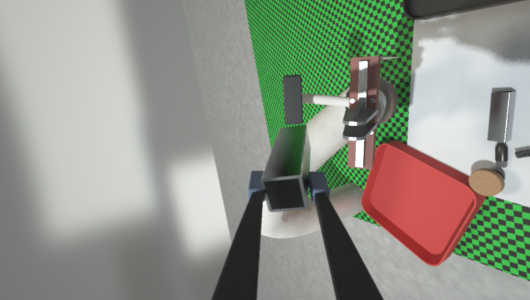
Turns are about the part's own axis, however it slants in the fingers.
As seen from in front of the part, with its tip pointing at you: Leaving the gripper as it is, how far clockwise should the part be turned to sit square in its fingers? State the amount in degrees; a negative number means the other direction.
-13.8
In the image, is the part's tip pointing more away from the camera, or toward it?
away
